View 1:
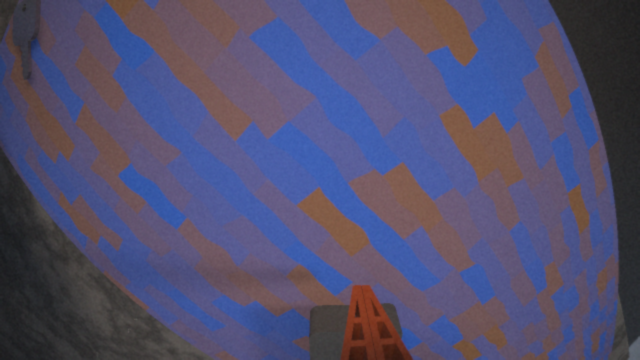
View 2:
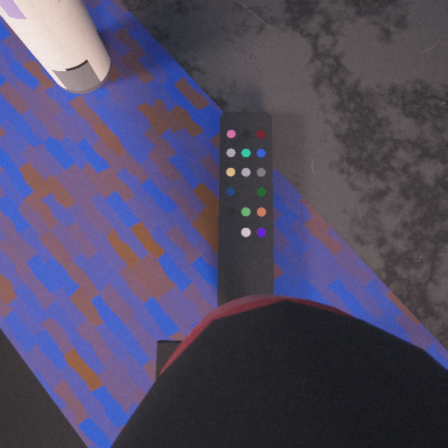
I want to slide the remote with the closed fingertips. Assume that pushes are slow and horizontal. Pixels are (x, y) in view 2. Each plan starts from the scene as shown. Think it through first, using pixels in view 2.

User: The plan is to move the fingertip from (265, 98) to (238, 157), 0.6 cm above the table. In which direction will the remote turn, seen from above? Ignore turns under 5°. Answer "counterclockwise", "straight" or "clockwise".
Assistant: Center of mass: (245, 209)
Looking along the push, its line passes 2.3 cm right of the center of mass.
Pushing on the right turns it counterclockwise.
Answer: counterclockwise

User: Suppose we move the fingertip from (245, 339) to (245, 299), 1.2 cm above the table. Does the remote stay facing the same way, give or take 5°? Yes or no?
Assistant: Center of mass: (245, 209)
The line of the push goes through the center of mass.
That leaves almost no lever to turn it.
Answer: Yes

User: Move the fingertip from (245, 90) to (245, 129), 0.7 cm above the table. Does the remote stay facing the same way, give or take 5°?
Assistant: Center of mass: (245, 209)
The line of the push goes through the center of mass.
That leaves almost no lever to turn it.
Answer: Yes

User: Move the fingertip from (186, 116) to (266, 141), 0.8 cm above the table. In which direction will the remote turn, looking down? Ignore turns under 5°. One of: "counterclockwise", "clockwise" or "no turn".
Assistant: Center of mass: (245, 209)
Looking along the push, its line passes 6.0 cm left of the center of mass.
Pushing on the left turns it clockwise.
Answer: clockwise

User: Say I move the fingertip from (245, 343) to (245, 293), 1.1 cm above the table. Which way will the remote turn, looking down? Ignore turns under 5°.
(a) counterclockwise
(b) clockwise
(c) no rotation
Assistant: Center of mass: (245, 209)
The line of the push goes through the center of mass.
That leaves almost no lever to turn it.
Answer: c
